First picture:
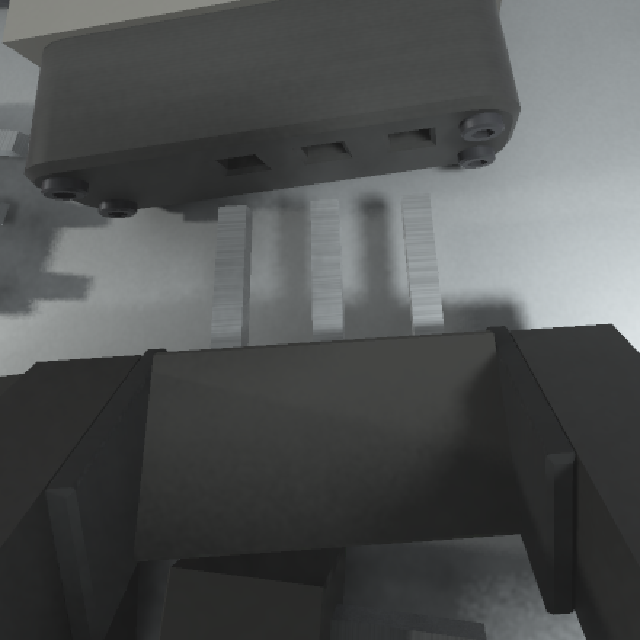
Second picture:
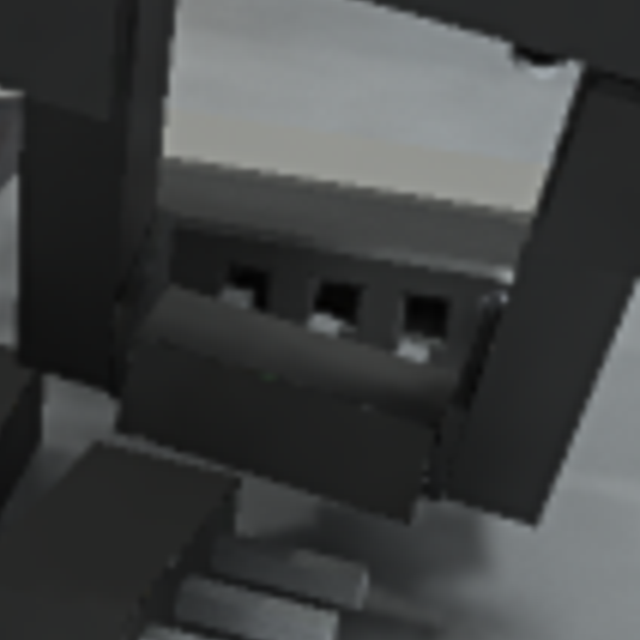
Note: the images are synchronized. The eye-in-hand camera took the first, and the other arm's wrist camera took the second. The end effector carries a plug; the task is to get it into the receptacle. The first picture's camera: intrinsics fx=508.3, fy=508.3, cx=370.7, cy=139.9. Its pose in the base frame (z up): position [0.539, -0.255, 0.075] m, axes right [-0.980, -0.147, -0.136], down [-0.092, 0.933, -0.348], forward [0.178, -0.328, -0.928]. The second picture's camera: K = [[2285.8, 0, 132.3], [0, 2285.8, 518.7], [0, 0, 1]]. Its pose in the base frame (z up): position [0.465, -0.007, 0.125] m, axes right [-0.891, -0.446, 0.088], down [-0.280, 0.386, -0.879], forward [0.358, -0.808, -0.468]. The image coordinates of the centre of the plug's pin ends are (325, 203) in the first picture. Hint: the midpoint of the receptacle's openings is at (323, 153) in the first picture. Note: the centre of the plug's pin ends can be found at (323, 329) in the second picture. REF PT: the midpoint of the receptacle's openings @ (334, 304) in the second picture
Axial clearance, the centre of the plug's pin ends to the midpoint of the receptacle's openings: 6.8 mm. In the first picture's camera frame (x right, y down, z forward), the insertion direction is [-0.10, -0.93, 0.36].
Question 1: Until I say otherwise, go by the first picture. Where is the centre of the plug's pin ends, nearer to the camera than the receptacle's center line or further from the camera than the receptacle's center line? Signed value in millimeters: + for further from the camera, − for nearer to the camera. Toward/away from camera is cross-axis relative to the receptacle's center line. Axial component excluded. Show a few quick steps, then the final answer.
The first picture: leading end at (325, 203), receptacle at (323, 153)
The second picture: leading end at (323, 329), receptacle at (334, 304)
Let g be the gap along the axis, d the offset away from the first picture's camera, and s the offset to the right in the first picture
s ≈ -0.2 mm
In the first picture it looks 6.7 mm out along the axis: 0.94 g + 0.35 d = 6.7
In the second picture it looks 3.5 mm out along the axis: 0.38 g + 0.92 d + 0.01 s = 3.5
Solving: g = 6.7 mm, d = 1.0 mm
=> 1.0

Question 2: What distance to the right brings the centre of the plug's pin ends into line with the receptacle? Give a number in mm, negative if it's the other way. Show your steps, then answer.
Leading end at (325, 203), receptacle at (323, 153)
Gap along the axis ≈ 6.8 mm
Pushed straight in, it lands at (322, 156)
Its miss has a component of 1.7 px to the left
Scale that way ≈ 7.27 px/mm
Offset = 1.7 / 7.27 = 0.2 mm
=> 0.2

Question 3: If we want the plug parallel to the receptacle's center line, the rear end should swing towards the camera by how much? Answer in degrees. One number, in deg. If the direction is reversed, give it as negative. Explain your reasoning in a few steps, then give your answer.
If it were straight, the plug would be seen about 75° from end-on
It's seen about 74° from end-on
Its rear end leans 75 - 74 = 1° nearer to the camera, so its leading end points further from the camera
=> -1

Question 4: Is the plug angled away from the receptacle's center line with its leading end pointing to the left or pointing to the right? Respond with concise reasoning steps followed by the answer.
Leading end at (325, 203)
30 mm back along its center line: (332, 465)
If it were straight, that would be at (344, 462)
The difference has a component of 12.4 px to the left
At about 9.02 px/mm, that's 12.4 / 9.02 = 1.4 mm
Its rear end leans asin(1.4 / 30) = 3° that way, so its leading end points to the right
=> right

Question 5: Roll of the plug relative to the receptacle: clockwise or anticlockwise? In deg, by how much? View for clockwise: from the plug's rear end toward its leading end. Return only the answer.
clockwise, 7°
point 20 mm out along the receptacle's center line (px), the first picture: (335, 305)
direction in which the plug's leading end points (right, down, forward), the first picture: [-0.06, -0.92, 0.40]
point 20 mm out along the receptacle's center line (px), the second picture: (313, 362)
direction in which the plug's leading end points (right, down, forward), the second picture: [0.24, -0.40, 0.88]
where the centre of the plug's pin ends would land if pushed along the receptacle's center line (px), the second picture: (330, 310)

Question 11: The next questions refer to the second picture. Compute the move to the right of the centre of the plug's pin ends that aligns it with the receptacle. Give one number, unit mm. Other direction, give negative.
0.2

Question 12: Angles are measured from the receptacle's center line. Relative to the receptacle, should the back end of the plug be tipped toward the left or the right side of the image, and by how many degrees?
Toward the right side, 3 degrees

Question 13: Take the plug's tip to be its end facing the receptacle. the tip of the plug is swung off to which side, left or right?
right

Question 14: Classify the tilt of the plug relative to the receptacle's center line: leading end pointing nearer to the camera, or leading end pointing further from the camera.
further
